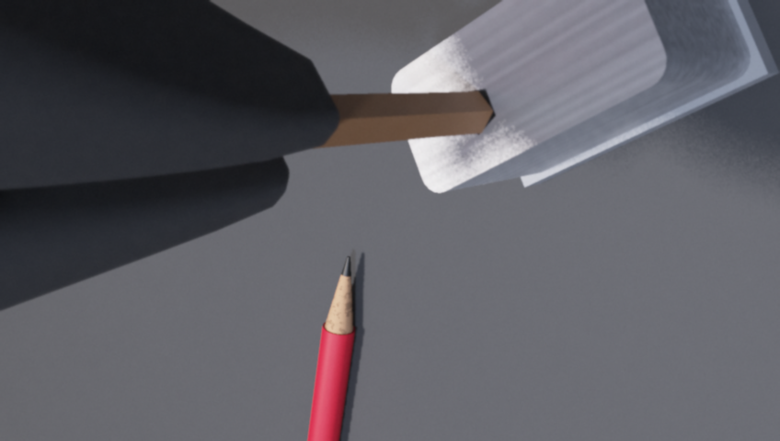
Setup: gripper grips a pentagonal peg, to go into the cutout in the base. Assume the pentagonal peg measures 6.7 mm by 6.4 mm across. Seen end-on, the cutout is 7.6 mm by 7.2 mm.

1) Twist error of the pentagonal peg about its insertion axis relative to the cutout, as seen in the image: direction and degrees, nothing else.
counterclockwise 17°
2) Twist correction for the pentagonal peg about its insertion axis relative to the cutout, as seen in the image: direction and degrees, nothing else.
clockwise 17°
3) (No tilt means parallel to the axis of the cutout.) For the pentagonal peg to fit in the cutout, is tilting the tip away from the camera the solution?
No
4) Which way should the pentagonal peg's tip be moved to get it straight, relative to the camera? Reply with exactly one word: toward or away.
toward
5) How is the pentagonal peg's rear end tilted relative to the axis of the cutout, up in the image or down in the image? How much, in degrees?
1 degree up
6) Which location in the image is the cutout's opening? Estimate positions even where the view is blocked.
(476, 110)
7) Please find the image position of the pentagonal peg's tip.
(474, 112)
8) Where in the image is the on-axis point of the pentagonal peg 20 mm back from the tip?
(396, 117)
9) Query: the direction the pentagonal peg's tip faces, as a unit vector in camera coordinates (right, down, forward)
[0.63, -0.13, 0.77]
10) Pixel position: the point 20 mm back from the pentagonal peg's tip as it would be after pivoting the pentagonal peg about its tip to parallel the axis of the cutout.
(388, 120)
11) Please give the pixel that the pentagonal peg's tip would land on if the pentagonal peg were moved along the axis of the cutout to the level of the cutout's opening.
(475, 112)
